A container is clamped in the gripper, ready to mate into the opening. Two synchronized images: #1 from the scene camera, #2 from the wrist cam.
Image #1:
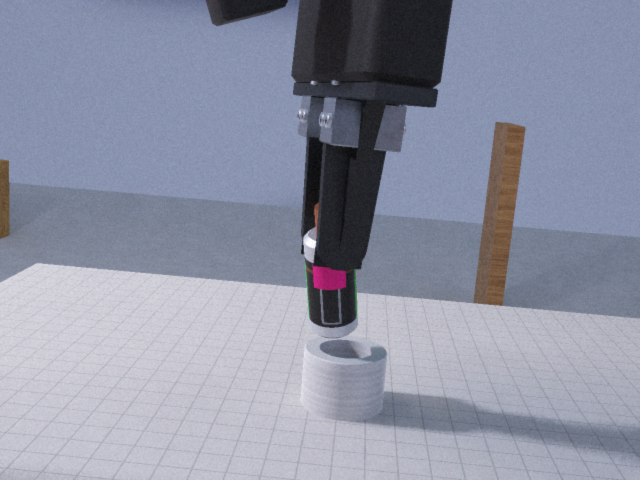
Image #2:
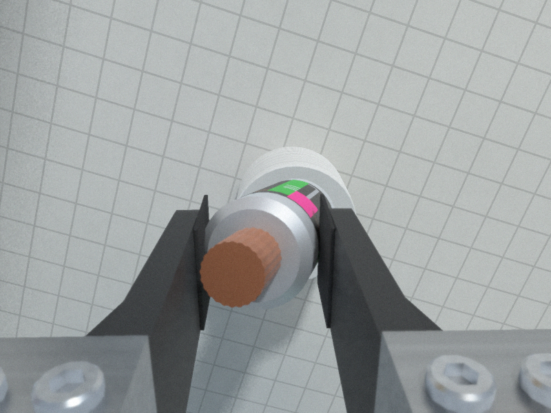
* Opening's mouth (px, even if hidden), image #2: (294, 225)
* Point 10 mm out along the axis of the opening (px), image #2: (296, 239)
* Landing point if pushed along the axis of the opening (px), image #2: (295, 205)
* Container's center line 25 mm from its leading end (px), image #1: (331, 277)

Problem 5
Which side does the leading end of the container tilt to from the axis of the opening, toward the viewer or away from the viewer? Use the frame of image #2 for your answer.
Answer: Away
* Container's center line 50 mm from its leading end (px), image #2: (245, 262)
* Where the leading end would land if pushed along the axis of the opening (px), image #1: (332, 348)

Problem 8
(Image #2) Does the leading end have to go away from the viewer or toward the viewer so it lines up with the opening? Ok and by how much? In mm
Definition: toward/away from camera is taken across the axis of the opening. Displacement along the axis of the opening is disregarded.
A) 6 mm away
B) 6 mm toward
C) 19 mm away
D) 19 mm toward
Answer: A

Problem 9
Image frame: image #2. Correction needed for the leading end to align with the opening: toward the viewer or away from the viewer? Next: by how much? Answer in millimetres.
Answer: Away, 6 mm
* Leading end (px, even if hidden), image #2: (297, 216)

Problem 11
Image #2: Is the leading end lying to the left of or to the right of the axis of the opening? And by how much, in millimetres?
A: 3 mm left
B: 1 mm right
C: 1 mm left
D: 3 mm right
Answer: B

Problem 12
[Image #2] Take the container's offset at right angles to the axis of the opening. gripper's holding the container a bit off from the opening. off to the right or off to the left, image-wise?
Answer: to the right
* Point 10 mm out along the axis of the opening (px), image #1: (348, 327)
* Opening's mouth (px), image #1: (346, 348)

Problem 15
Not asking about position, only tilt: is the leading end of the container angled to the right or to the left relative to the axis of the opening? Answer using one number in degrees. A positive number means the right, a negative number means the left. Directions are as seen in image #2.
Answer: 11

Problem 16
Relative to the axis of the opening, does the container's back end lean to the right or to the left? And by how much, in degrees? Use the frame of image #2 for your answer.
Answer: Left, 11°
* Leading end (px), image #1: (333, 327)

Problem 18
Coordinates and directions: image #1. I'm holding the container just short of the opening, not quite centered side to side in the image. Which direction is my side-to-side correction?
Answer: Rightward.

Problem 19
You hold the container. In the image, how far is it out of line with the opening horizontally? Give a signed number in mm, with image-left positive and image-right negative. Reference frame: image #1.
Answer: +6 mm
